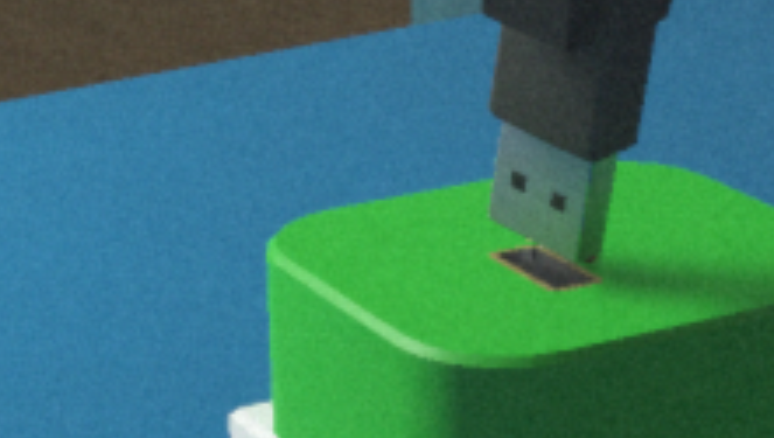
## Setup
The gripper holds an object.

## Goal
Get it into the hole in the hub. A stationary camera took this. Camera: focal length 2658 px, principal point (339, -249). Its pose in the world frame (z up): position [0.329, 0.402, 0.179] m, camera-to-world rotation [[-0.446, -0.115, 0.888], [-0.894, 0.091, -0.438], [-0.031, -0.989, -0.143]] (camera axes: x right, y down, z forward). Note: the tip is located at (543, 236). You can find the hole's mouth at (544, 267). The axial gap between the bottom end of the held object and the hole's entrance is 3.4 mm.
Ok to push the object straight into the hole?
Not yet. Swing the object's top 10 degrees to the left and 8 degrees away from the viewer, pivoting on its tip. Turn it 21 degrees clockwise, as seen from its top. Then slide it straight in.

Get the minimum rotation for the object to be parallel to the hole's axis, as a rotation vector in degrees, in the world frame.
[-4, 12, 0]

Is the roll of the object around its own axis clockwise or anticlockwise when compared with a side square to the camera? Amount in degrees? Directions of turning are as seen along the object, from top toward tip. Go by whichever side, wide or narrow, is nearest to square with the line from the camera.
clockwise, 35 degrees

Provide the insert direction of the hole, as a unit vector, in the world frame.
[0.00, 0.00, -1.00]

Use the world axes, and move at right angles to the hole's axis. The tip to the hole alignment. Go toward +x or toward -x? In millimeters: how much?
0.0 mm
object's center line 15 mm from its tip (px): (565, 103)
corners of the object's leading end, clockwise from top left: (485, 218), (513, 207), (602, 253), (575, 265)
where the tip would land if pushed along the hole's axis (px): (544, 268)
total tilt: 12 degrees
